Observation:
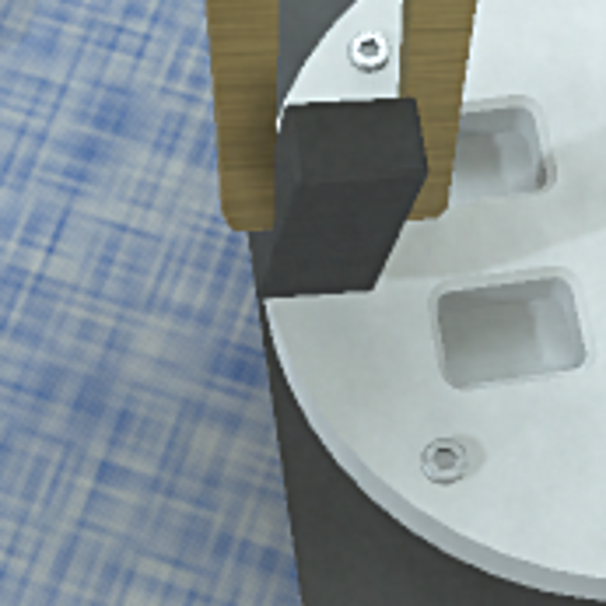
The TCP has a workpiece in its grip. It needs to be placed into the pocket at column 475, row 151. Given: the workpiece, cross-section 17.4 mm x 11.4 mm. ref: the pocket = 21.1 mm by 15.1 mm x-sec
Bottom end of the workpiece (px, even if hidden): (310, 261)
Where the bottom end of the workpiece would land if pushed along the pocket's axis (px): (310, 287)
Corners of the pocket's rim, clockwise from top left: (401, 117), (532, 100), (551, 185), (417, 203)
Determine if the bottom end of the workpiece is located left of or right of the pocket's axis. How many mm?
23 mm left
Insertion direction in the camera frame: [0.00, 0.40, 0.92]
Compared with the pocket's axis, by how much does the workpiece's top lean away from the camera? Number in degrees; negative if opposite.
1
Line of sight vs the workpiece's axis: 25 deg
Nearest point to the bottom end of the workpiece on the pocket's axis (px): (481, 121)
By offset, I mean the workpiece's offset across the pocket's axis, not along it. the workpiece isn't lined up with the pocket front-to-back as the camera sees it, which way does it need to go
back, away from the camera
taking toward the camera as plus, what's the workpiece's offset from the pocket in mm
+26 mm
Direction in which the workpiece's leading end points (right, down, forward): [-0.14, 0.40, 0.91]
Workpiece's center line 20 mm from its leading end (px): (332, 204)
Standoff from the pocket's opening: 10 mm
